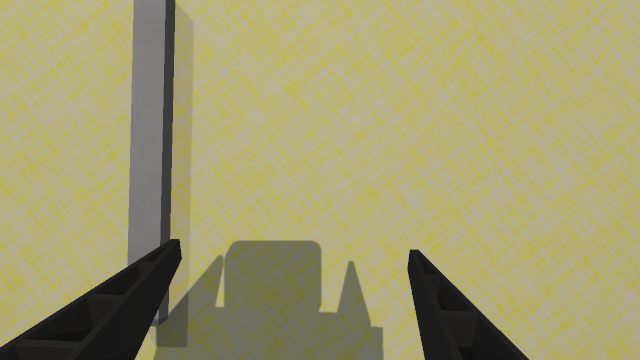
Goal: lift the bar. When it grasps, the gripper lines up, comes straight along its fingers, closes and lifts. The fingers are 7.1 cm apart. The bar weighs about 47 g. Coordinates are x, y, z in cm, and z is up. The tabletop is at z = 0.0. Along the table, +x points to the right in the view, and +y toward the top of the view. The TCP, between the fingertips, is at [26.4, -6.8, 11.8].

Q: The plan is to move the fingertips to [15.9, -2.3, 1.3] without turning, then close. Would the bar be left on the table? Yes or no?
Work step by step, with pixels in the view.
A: Open fingertips: [65, 142] and [188, 147]
Their height above the table: 1.3 cm
Way in: clear.
The fingers overlap it by 0.3 cm from their tips.
Width at the pads: 1.8 cm
Once gripped, the pads press on it head-on.
Weight: about 47 g
Center of mass: [151, 157]
The pads can hold that.
Answer: No
